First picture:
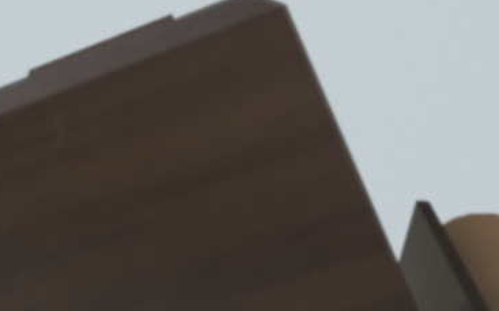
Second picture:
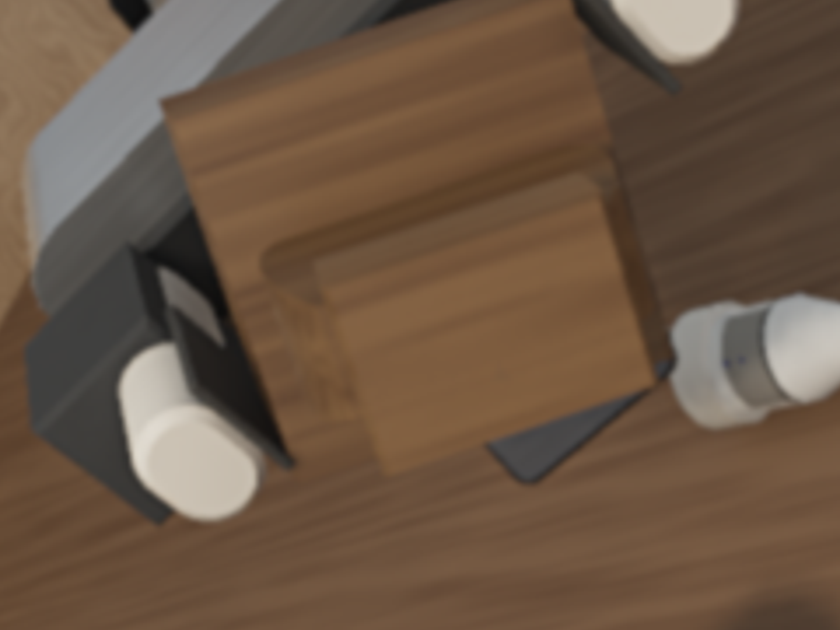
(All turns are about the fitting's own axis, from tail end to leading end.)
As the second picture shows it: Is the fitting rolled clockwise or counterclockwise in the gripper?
Clockwise
